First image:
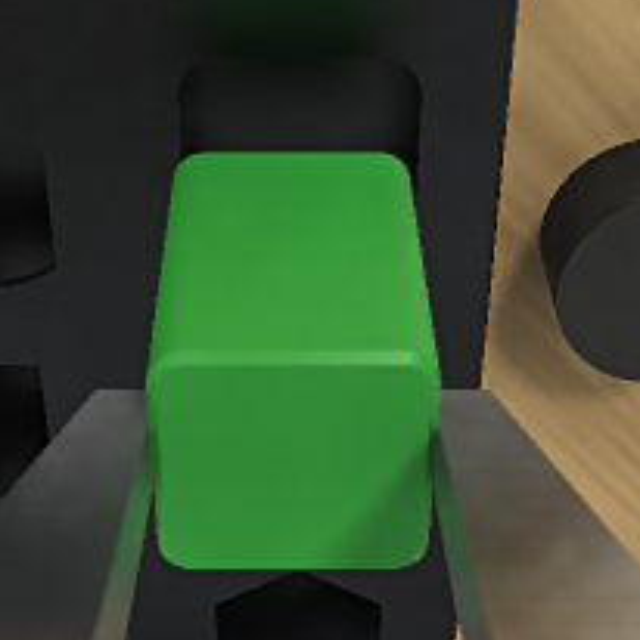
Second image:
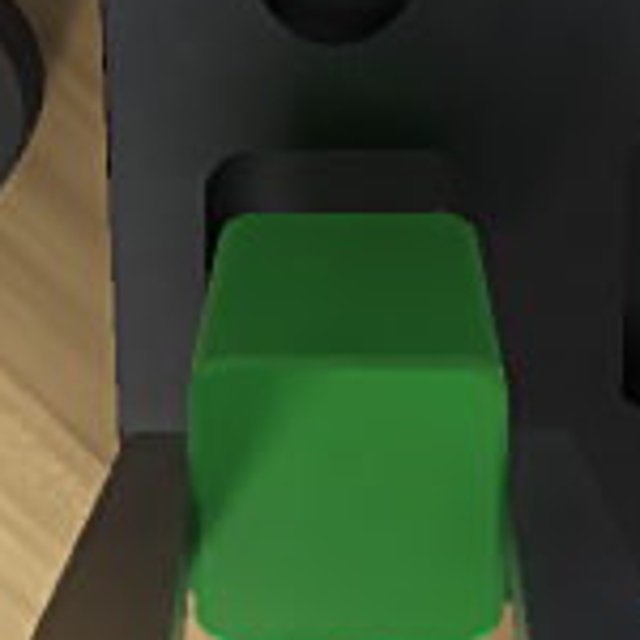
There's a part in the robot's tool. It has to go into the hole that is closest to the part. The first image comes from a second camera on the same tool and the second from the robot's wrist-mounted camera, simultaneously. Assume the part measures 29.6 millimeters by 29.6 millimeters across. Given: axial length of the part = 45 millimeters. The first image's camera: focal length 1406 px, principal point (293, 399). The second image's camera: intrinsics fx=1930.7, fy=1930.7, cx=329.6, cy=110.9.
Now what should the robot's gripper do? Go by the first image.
It's lined up and straight, so push it straight in.
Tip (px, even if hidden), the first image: (291, 252)
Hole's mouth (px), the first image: (299, 169)
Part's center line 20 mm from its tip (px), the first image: (292, 337)
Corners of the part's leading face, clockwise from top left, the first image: (180, 156), (402, 156), (393, 339), (190, 340)
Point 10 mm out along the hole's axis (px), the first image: (300, 202)
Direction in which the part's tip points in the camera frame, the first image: [0.00, -0.59, 0.80]
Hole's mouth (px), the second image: (338, 278)
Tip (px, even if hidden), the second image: (348, 332)
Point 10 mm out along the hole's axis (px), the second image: (338, 305)
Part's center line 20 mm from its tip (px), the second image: (348, 400)
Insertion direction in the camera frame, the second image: [0.01, -0.25, 0.97]
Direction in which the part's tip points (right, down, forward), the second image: [0.01, -0.25, 0.97]
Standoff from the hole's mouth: 21.7 mm
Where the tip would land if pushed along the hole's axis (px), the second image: (347, 270)
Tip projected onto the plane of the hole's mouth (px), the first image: (291, 175)
